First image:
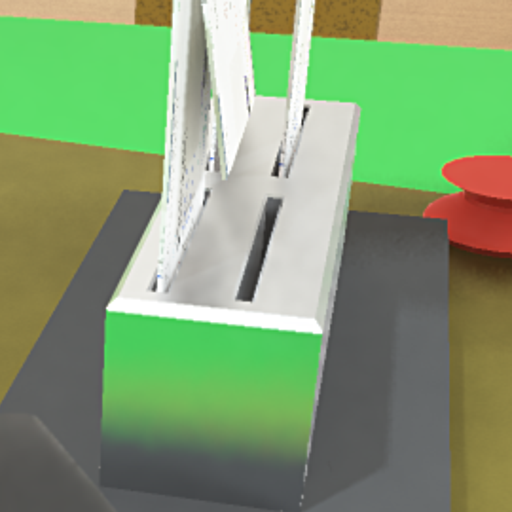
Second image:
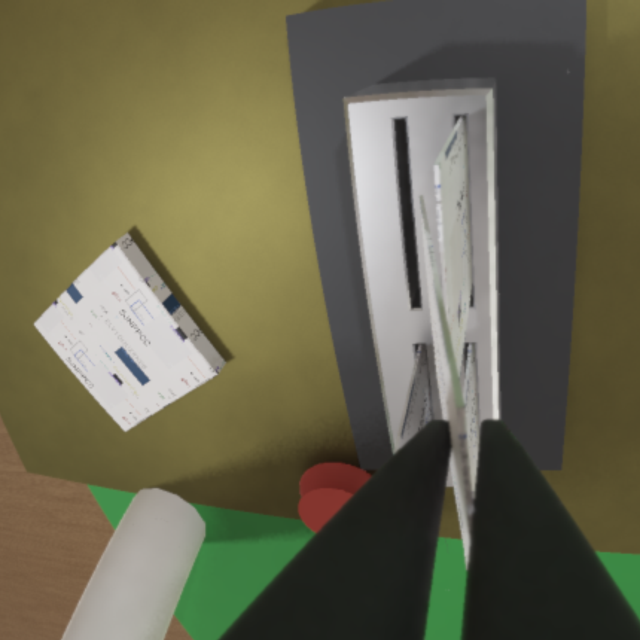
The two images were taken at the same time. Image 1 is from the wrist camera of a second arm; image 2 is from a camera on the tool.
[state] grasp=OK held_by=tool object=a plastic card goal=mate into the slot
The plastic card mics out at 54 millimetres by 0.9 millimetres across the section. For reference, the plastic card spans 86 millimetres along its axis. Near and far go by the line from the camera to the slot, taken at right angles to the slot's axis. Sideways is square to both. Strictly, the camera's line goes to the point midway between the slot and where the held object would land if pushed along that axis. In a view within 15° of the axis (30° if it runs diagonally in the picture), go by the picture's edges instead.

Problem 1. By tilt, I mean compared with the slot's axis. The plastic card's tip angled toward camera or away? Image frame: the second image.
away
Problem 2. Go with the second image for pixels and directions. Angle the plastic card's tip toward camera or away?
toward
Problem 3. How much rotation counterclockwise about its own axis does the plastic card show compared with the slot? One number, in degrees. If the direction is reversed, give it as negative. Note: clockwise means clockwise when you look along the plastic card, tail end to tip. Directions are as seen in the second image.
1
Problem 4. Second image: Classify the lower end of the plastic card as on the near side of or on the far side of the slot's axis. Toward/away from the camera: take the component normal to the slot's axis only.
Far side
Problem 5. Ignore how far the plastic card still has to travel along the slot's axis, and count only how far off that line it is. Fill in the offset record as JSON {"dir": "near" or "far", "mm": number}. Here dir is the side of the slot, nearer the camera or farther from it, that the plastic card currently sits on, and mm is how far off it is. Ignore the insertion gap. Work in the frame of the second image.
{"dir": "far", "mm": 11.5}
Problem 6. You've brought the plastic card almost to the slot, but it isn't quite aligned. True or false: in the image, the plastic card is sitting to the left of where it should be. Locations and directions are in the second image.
False
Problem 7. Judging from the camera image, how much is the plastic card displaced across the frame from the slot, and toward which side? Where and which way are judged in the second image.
12.8 mm toward the right
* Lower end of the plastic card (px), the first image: [240, 135]
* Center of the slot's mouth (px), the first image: [260, 243]
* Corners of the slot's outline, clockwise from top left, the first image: [267, 194], [282, 195], [252, 300], [234, 298]
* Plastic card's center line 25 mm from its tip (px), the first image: [227, 9]
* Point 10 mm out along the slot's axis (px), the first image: [265, 194]
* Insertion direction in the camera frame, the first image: [0.00, 0.86, 0.51]
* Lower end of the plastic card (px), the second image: [430, 295]
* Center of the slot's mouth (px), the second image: [407, 219]
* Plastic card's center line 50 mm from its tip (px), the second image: [448, 409]
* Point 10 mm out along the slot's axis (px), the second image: [401, 231]
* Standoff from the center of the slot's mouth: 16.2 mm
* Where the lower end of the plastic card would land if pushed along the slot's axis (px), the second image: [437, 270]
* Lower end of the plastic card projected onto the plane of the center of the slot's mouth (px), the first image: [233, 212]
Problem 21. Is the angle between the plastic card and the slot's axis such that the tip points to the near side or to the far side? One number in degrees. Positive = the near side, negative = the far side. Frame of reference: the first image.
0
